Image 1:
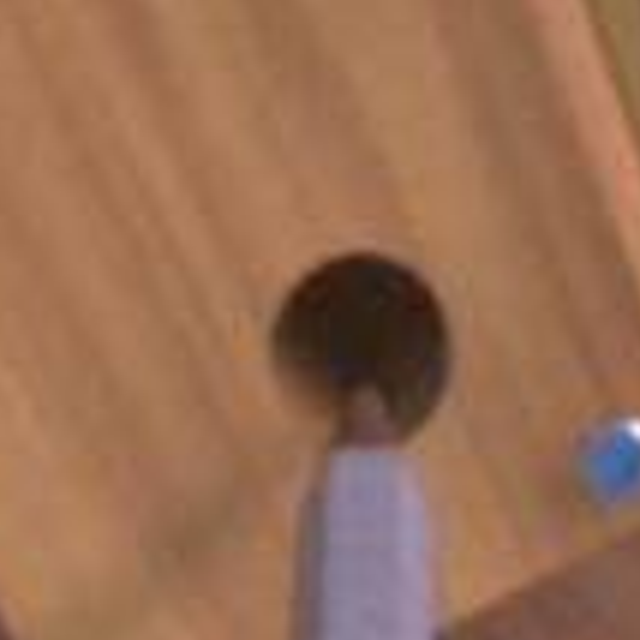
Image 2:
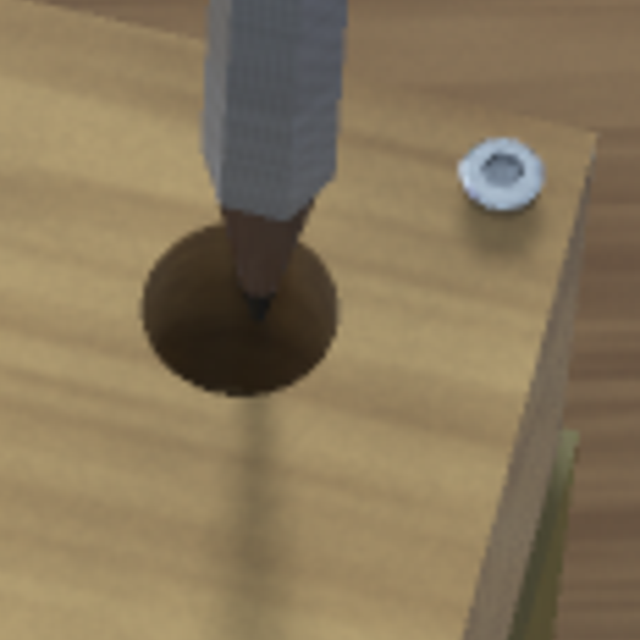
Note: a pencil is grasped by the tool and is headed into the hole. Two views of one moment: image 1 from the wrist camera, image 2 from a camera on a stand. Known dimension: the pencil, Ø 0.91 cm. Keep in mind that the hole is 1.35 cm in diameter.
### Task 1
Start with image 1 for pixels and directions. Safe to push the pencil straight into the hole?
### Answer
Yes. It's lined up and straight, so push it straight in.
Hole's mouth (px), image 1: [360, 357]
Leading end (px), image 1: [364, 377]
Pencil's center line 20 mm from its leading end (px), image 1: [362, 500]
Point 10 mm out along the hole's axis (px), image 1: [359, 416]
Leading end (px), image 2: [257, 316]
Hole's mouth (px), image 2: [240, 309]
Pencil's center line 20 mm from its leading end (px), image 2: [266, 174]
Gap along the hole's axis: 0.1 mm
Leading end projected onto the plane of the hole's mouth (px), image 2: [257, 317]
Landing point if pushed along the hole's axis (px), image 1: [364, 376]
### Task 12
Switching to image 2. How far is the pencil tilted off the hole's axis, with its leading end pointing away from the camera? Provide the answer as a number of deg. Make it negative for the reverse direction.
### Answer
0
